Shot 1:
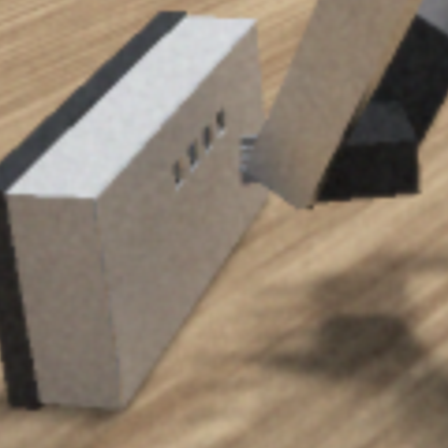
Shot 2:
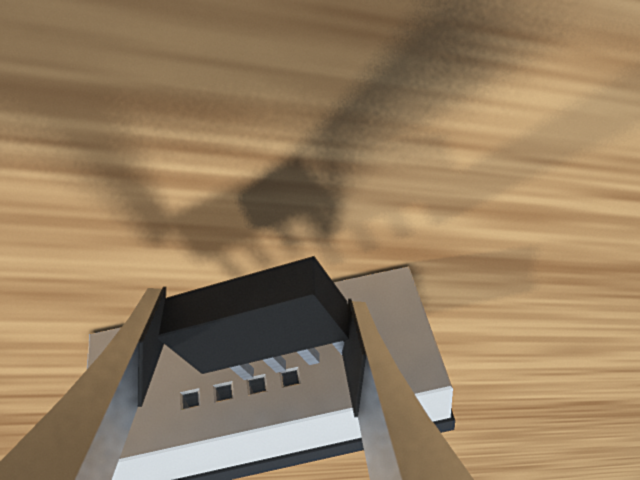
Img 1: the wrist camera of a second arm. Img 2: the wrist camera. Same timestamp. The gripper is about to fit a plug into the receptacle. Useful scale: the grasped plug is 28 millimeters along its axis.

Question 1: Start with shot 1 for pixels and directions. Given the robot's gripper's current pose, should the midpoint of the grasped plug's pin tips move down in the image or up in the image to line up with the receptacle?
up
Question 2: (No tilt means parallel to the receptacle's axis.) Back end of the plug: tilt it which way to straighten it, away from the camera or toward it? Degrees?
Toward the camera, 16°
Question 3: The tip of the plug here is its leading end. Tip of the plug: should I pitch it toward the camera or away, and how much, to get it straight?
Away, 16°
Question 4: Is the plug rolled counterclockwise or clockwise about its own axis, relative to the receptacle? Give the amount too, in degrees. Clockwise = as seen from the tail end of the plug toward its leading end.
10° clockwise
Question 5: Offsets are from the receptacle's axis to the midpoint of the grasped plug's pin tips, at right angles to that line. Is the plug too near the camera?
Yes
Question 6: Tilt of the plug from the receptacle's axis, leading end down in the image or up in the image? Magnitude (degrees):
7° down
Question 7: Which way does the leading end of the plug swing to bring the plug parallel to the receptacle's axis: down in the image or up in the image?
up
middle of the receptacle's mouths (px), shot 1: x=201, y=147
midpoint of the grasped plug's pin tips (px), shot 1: x=241, y=159
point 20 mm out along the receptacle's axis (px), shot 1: x=309, y=150
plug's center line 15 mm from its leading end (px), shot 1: x=330, y=152
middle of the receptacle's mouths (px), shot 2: x=240, y=388
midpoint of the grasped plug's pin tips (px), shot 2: x=297, y=362
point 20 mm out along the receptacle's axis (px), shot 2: x=221, y=342
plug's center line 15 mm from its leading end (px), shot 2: x=266, y=330
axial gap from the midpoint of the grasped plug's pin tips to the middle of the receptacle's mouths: 12 mm
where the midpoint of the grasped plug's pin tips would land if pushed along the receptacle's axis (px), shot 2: x=304, y=390
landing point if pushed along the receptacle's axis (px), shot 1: x=171, y=157
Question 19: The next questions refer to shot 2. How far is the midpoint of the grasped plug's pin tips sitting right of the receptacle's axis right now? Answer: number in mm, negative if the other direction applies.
+14
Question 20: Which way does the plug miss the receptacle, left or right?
right
